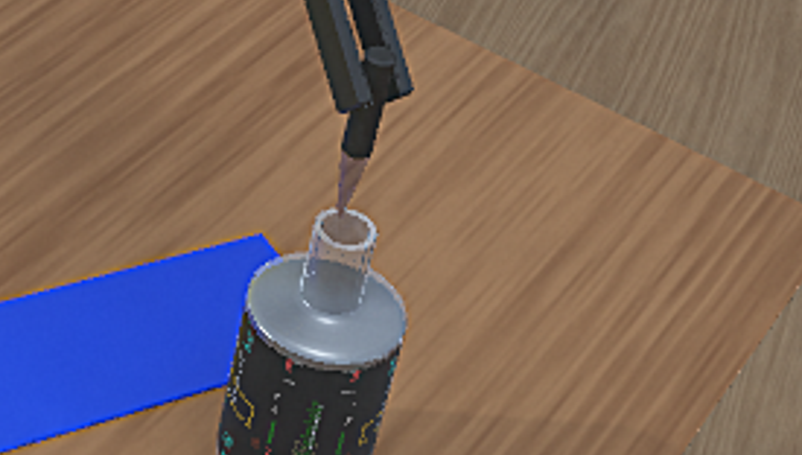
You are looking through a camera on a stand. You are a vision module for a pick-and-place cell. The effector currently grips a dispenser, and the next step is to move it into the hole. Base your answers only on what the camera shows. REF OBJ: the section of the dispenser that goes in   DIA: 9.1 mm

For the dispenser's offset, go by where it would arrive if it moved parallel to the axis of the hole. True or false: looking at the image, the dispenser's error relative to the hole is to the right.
False

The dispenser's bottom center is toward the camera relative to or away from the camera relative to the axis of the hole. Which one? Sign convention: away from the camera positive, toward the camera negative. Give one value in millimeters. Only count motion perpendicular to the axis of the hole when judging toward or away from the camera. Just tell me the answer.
+3.2

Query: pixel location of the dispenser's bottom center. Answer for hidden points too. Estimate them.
(339, 215)

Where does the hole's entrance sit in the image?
(345, 229)

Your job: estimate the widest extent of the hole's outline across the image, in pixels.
50 px

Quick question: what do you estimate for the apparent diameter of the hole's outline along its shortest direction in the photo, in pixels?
32 px

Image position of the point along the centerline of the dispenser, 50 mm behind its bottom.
(372, 87)

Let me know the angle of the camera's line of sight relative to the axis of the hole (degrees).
51°

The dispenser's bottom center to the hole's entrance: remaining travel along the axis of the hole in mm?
1.8 mm

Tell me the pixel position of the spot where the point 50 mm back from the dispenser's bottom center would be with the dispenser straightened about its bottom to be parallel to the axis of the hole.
(369, 88)

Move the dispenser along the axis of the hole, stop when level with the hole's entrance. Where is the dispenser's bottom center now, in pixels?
(338, 220)
